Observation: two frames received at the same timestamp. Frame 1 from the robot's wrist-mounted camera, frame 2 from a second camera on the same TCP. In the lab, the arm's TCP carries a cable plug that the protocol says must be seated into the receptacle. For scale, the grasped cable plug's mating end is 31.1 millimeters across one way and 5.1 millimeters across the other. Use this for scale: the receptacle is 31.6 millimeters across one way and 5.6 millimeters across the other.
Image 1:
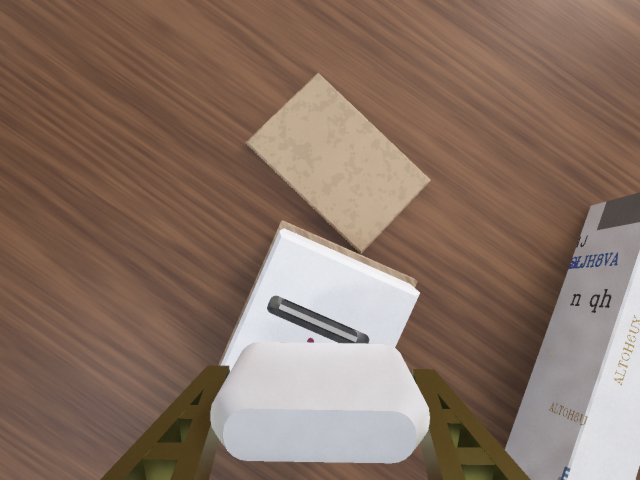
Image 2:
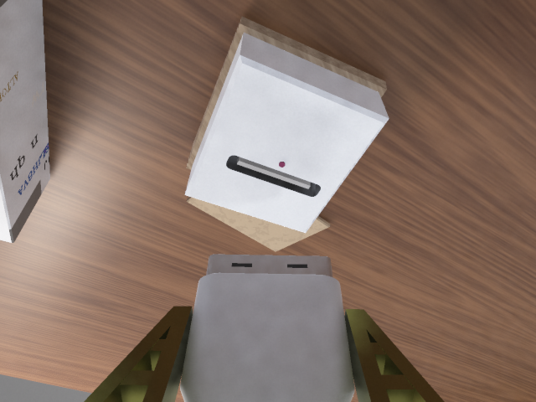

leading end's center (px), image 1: (321, 353)
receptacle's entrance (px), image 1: (318, 323)
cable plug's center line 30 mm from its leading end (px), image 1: (320, 410)
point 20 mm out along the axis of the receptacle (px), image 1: (317, 343)
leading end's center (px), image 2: (269, 260)
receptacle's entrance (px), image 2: (274, 176)
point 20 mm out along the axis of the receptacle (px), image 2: (274, 222)
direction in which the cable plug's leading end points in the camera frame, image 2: [0.01, -0.67, 0.74]
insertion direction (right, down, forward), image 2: [0.01, -0.67, 0.74]
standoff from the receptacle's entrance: 32.7 mm
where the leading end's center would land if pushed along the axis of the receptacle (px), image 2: (271, 180)
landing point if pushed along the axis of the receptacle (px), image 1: (321, 319)
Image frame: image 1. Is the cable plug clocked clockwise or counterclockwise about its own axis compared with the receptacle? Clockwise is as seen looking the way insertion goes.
counterclockwise
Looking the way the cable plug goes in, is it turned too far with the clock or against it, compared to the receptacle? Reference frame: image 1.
Against it
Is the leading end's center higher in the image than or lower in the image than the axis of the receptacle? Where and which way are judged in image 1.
higher
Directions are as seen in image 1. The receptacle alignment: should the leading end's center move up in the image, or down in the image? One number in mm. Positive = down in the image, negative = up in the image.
1.3
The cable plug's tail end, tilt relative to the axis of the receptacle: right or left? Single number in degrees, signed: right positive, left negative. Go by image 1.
0.0
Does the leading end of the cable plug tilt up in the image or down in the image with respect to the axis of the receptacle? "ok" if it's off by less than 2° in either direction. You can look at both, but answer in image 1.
ok
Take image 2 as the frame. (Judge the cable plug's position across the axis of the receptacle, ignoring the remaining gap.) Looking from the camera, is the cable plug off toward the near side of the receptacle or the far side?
Far side
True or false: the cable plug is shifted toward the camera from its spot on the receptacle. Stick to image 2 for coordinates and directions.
False
